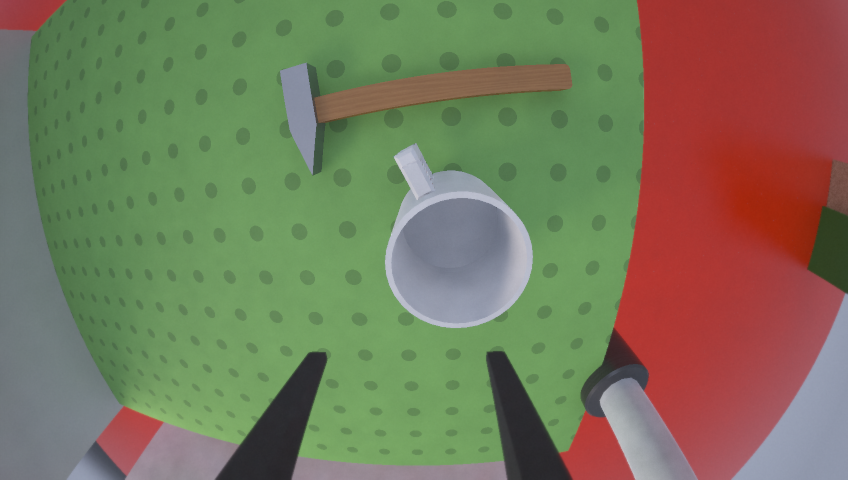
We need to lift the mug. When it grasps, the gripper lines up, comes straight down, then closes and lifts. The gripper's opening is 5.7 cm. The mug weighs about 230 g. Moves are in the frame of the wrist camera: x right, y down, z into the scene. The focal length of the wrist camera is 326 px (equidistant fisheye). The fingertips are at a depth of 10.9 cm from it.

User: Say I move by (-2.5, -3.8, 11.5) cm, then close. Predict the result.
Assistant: It's held firmly, and lifts cleanly.

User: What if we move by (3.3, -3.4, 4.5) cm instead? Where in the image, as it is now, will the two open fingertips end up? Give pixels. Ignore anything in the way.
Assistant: (419, 256) and (536, 252)

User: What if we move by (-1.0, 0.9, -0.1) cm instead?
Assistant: (302, 376) and (457, 380)

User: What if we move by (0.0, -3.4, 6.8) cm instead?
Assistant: (360, 253) and (464, 251)

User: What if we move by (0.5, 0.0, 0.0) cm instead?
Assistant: (340, 356) and (500, 354)
